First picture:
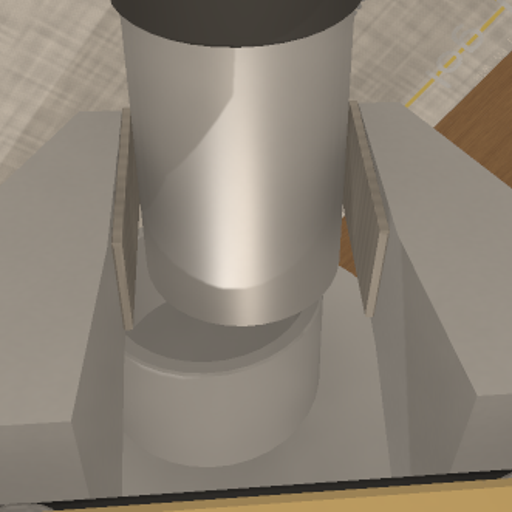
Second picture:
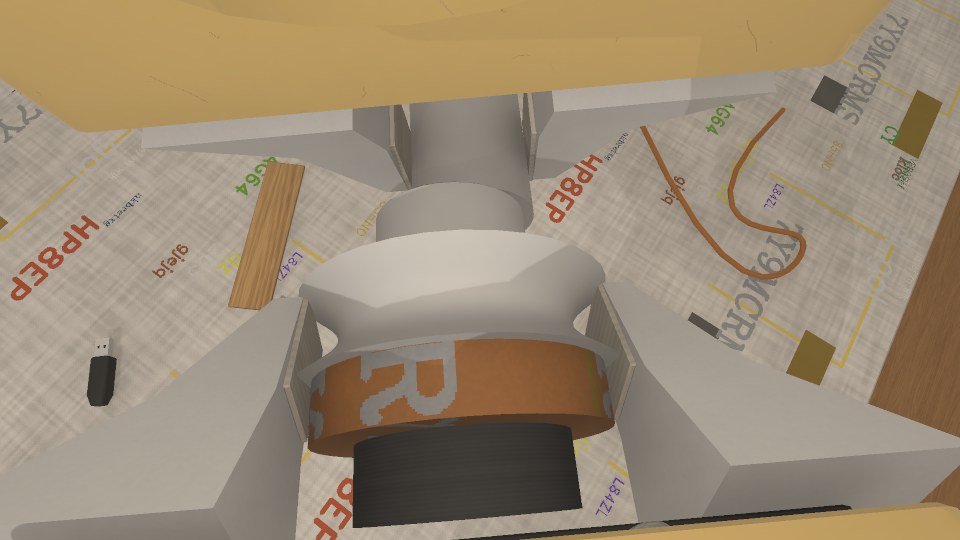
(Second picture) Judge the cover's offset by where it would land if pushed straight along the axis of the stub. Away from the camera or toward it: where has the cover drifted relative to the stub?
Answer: Toward it

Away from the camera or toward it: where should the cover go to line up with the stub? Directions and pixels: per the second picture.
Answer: Away from it

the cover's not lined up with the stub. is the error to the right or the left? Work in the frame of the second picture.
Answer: to the left

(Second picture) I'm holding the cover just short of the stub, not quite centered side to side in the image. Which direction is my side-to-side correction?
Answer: Rightward.

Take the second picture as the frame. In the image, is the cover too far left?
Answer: Yes
